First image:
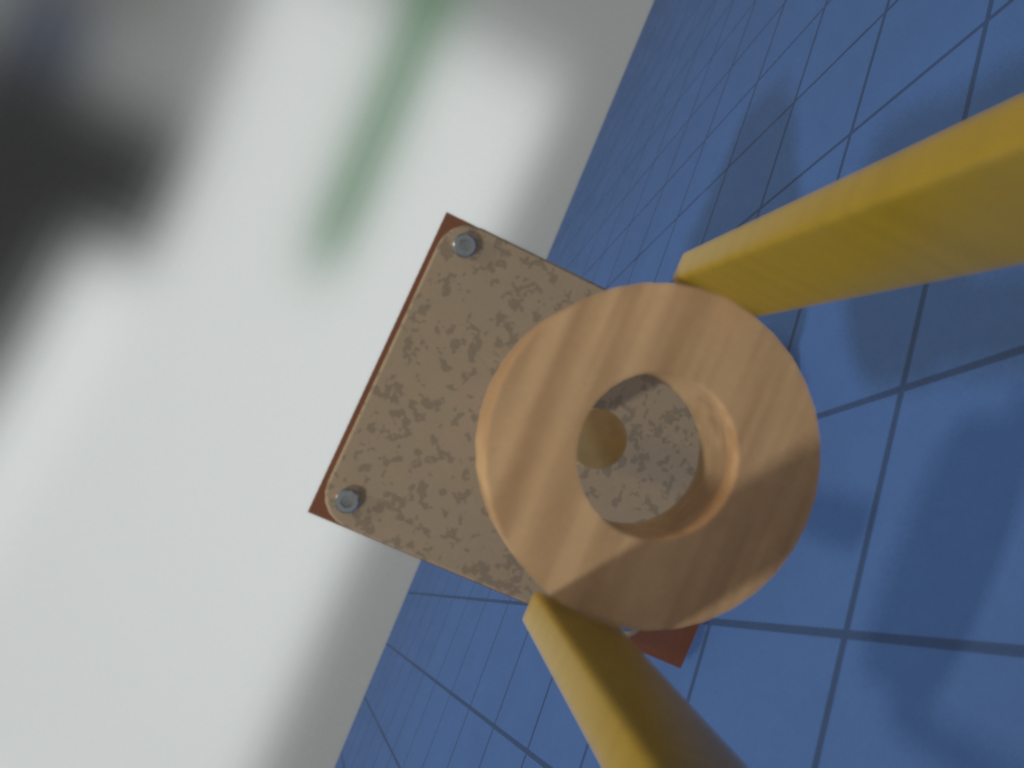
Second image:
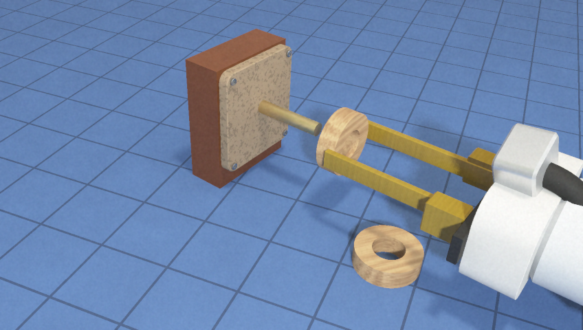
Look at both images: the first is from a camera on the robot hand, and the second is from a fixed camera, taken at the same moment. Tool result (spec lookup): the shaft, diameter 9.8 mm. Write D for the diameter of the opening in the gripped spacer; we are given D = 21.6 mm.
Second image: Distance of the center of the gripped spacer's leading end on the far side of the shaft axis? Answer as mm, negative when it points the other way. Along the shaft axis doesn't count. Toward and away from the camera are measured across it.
0.6

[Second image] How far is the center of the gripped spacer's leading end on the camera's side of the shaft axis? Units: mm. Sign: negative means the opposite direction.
-0.6

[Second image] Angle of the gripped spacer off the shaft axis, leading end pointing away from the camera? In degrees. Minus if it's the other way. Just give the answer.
0

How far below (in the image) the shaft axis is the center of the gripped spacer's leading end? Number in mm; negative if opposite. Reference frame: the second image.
0.9
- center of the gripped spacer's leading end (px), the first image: (628, 448)
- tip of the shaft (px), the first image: (597, 439)
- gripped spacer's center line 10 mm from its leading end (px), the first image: (650, 454)
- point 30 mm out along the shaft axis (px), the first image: (659, 454)
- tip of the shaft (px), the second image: (317, 129)
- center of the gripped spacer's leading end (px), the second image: (334, 138)
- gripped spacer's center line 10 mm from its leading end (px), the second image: (346, 143)
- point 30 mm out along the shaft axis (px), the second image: (354, 145)
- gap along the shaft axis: 13.8 mm
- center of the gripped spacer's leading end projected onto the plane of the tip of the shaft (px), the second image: (317, 131)
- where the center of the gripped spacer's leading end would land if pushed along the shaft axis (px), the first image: (603, 441)
